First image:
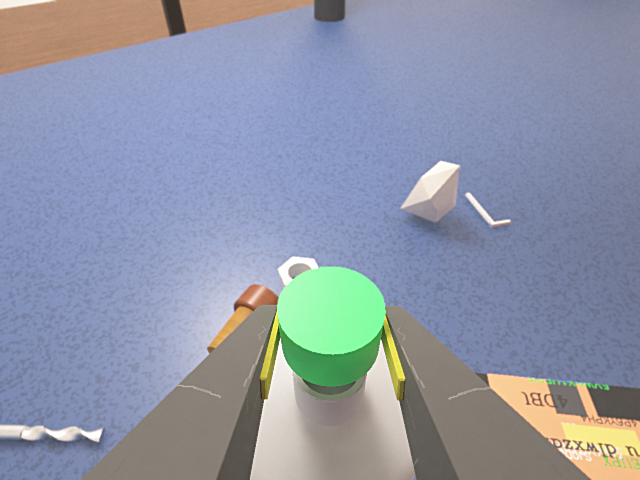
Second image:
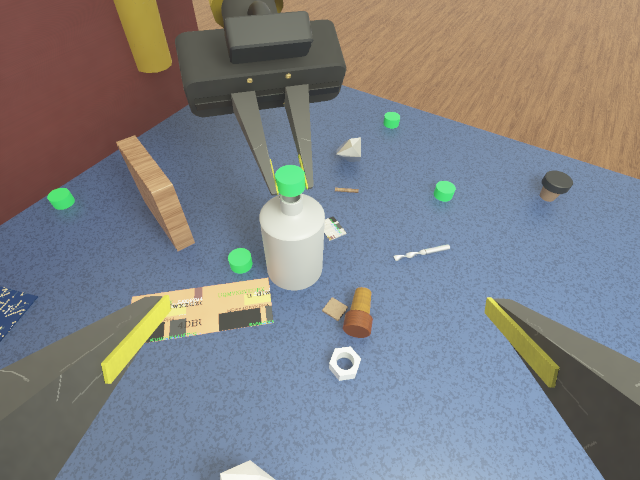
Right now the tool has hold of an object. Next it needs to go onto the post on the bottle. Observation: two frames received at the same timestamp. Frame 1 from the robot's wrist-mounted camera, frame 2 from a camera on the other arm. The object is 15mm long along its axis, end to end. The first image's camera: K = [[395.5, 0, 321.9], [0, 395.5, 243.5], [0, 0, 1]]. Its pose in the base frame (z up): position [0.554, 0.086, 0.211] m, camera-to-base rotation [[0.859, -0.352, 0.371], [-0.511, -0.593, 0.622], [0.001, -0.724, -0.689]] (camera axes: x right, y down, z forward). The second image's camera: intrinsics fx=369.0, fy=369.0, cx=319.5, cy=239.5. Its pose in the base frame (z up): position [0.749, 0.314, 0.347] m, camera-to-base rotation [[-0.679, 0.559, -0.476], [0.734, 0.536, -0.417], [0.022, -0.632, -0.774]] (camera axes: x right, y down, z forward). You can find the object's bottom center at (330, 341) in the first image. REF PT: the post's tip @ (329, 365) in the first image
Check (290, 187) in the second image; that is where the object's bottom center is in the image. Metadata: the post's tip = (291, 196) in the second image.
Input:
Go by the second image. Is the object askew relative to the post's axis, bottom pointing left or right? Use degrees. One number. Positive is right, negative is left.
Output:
0
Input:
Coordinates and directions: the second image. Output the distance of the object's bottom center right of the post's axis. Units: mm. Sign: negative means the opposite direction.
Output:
0.1
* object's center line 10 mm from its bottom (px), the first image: (330, 317)
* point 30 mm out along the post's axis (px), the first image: (331, 296)
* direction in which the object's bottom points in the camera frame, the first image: [0.00, 0.72, 0.69]
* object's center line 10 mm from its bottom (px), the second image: (290, 178)
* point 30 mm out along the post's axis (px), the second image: (289, 170)
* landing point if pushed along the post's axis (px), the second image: (291, 196)
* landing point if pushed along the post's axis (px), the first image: (329, 363)
